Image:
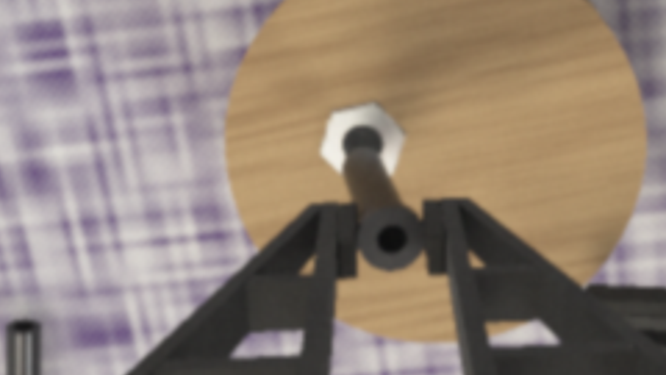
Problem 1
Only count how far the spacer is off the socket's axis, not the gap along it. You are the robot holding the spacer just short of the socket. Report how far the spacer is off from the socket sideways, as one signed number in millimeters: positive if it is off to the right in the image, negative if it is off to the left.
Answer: +0.9 mm
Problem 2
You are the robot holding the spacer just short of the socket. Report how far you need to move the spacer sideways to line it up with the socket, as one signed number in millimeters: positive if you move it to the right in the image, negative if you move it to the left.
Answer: -0.9 mm
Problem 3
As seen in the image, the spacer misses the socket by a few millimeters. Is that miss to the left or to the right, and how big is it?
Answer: To the right, 0.9 mm
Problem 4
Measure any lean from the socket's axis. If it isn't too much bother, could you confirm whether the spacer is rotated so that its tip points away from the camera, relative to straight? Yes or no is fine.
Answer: Yes
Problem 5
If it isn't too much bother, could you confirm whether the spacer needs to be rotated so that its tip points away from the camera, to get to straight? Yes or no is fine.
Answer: No
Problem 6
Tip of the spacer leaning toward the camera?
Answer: No
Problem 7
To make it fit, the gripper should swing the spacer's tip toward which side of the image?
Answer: Right
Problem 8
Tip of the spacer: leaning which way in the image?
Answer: Left
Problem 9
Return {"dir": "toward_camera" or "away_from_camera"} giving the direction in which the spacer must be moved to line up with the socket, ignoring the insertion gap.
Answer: {"dir": "toward_camera"}
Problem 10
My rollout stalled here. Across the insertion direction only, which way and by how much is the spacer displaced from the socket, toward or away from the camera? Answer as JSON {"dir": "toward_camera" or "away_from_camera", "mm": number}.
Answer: {"dir": "away_from_camera", "mm": 1.3}
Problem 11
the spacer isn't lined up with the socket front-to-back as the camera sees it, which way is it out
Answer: back, away from the camera
